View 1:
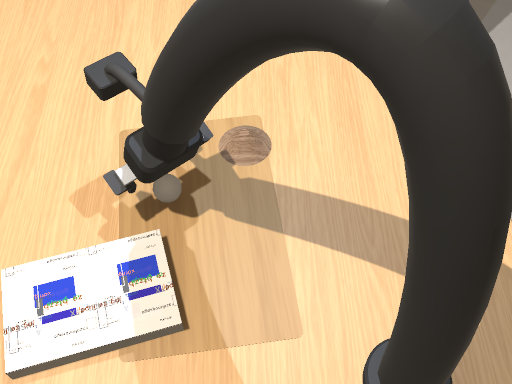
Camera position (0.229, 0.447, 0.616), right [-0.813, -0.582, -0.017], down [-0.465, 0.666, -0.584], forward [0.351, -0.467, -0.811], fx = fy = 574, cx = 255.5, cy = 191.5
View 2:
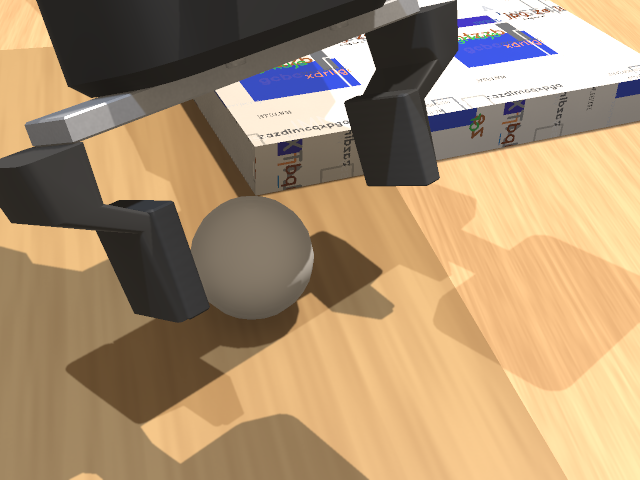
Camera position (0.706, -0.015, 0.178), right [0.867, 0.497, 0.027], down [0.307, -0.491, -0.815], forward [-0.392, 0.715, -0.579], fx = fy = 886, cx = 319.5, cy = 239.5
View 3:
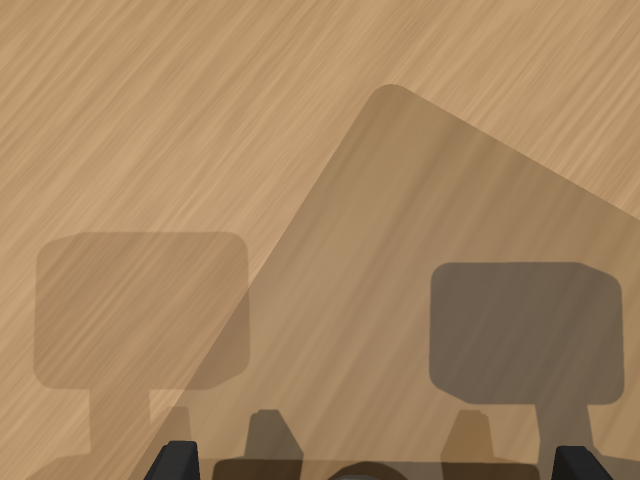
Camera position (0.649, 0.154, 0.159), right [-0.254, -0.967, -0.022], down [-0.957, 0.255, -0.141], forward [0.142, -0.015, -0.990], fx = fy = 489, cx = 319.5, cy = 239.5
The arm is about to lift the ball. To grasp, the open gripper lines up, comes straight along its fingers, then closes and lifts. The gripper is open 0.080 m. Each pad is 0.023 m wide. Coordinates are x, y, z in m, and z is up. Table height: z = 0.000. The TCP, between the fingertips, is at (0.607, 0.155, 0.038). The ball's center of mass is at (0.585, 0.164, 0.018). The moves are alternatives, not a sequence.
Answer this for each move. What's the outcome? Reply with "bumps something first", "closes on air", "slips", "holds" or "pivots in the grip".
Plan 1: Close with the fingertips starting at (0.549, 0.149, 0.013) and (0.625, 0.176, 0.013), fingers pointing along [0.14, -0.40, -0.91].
holds
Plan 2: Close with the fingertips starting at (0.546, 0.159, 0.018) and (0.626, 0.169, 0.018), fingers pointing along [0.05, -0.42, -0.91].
holds
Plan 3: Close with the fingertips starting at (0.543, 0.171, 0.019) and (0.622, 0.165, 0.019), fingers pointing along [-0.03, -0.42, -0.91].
holds
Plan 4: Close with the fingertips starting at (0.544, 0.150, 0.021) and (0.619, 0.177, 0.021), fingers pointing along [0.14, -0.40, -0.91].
holds
